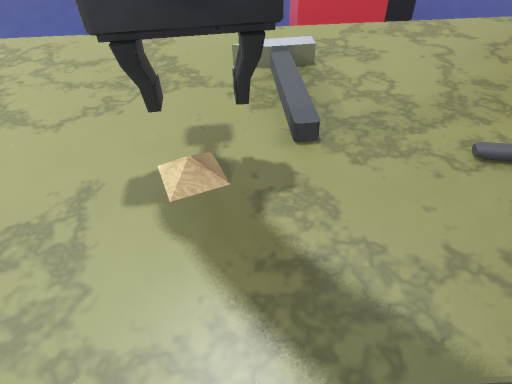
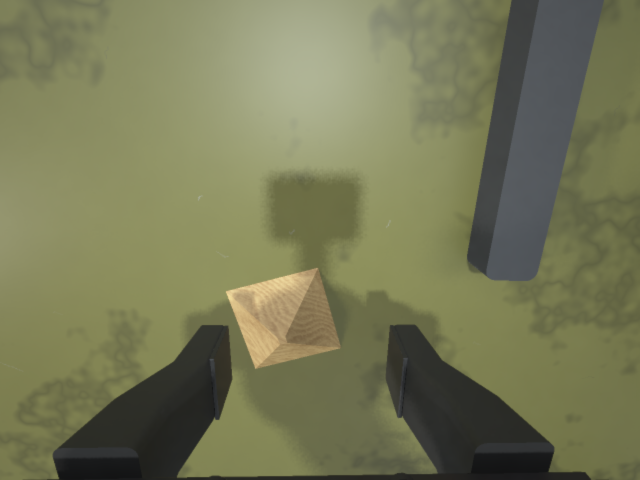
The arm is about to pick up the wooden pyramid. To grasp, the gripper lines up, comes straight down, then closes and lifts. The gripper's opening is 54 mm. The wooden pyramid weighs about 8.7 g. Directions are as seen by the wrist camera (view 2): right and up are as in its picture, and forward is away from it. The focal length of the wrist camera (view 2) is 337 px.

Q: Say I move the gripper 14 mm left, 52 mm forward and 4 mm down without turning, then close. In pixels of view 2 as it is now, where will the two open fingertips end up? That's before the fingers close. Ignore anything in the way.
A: (229, 326) and (338, 326)

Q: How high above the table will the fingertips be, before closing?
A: 5 mm

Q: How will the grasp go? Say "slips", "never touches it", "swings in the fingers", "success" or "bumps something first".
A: slips

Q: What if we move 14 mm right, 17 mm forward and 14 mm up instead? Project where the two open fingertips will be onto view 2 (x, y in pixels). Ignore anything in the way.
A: (278, 301) and (415, 301)

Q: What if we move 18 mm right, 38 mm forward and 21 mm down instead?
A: (292, 370) and (409, 369)

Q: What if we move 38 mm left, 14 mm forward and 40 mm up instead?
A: (142, 235) and (283, 236)

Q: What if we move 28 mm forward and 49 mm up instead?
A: (247, 215) and (374, 216)

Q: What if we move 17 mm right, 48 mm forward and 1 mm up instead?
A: (291, 317) and (402, 316)

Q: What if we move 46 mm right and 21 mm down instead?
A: (364, 414) and (519, 412)

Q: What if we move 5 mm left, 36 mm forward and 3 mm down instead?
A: (240, 331) and (360, 331)

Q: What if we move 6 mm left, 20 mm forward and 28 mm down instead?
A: (228, 406) and (362, 404)
